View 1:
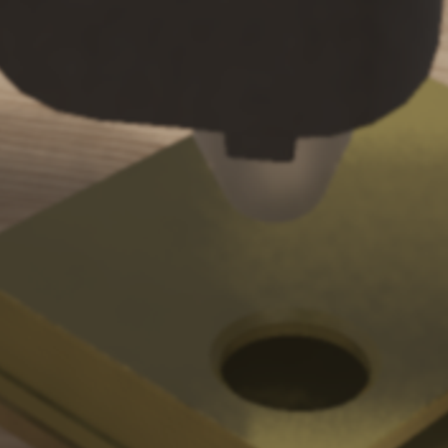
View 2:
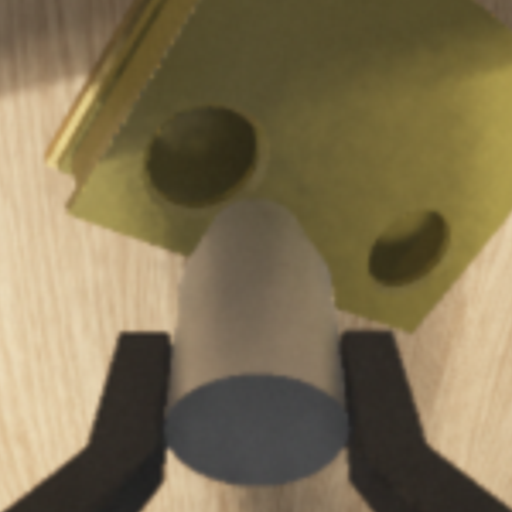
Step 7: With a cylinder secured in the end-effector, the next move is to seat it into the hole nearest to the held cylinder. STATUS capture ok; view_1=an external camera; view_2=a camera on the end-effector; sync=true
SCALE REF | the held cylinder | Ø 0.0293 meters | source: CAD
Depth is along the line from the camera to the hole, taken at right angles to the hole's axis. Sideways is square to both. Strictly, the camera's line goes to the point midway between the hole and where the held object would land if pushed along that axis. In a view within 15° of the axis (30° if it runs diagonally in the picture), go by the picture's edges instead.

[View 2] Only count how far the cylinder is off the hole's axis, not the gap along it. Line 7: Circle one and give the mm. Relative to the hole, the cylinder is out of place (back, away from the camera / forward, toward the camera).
Forward, toward the camera, 5.0 mm
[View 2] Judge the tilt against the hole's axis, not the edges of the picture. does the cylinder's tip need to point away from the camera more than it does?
no
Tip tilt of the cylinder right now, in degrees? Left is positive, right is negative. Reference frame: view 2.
-16.6°
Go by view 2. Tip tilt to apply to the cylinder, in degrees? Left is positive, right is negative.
+16.6°
